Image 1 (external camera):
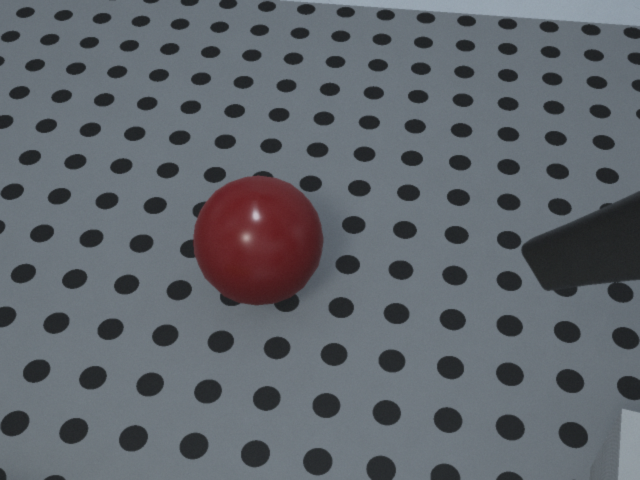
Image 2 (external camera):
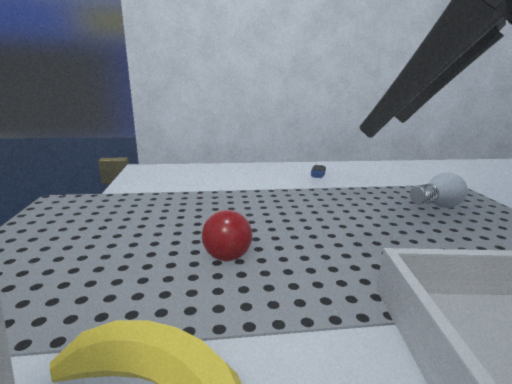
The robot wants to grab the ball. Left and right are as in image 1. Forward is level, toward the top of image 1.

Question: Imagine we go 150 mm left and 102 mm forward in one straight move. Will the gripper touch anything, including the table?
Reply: No.
